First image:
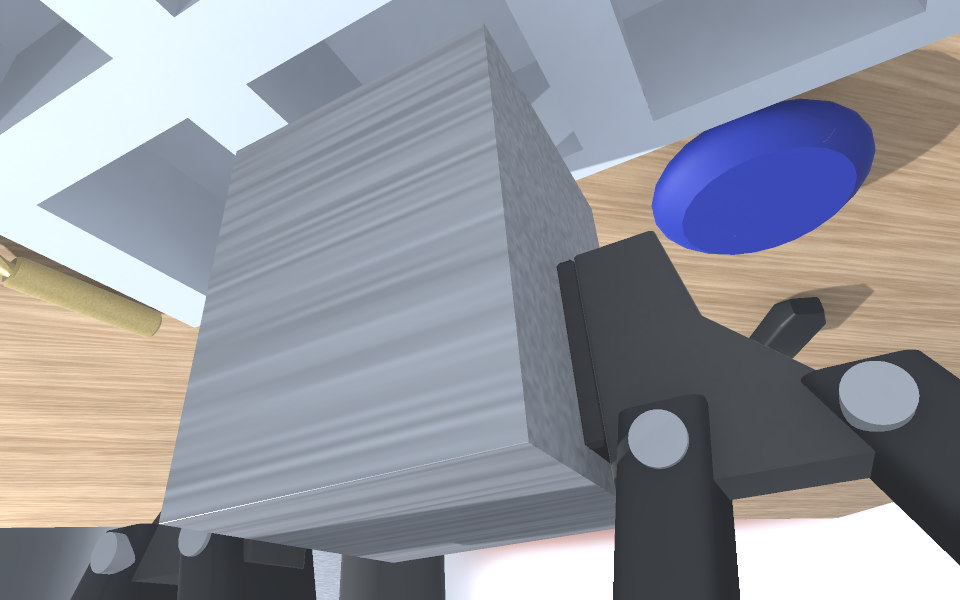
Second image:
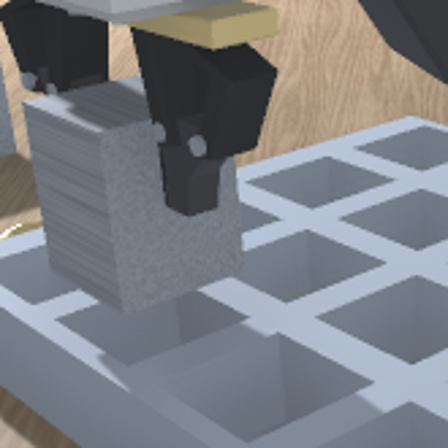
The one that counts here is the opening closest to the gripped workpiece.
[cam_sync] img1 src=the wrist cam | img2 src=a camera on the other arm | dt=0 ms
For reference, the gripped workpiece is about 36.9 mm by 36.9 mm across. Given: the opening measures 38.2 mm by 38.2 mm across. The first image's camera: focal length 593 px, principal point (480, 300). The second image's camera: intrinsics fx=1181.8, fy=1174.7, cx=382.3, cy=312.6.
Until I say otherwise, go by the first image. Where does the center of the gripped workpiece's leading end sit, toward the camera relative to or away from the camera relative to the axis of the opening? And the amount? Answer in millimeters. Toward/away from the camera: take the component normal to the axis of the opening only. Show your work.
The first image: leading end at (429, 182), opening at (428, 119)
The second image: leading end at (147, 272), opening at (151, 318)
Let g be the gap along the axis, d the offset away from the first image's camera, and s the offset to the right in the first image
s ≈ -0.1 mm
In the first image it looks 8.7 mm out along the axis: 0.66 g + 0.75 d = 8.7
In the second image it looks 0.6 mm across the axis (right is positive): -1.0 d - 0.04 s = 0.6
Solving: g = 13.9 mm, d = -0.6 mm
Final answer: Toward, 0.6 mm
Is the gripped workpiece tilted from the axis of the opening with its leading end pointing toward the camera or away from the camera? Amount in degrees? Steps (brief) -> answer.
If it were straight, the gripped workpiece would be seen about 47° from end-on
It's seen about 47° from end-on
Its rear end leans 47 - 47 = 0°
Final answer: 0 degrees
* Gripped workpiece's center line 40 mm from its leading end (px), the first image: (436, 455)
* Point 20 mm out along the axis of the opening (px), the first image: (430, 218)
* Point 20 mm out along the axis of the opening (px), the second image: (142, 250)
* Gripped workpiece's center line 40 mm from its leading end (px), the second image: (128, 127)
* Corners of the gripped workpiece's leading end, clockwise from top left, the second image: (51, 272), (168, 234), (245, 271), (123, 316)
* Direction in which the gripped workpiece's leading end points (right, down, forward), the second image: [0.03, 0.89, 0.45]
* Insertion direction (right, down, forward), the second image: [0.03, 0.89, 0.45]
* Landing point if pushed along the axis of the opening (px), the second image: (153, 318)
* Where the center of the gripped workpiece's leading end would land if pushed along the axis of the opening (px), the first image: (427, 116)
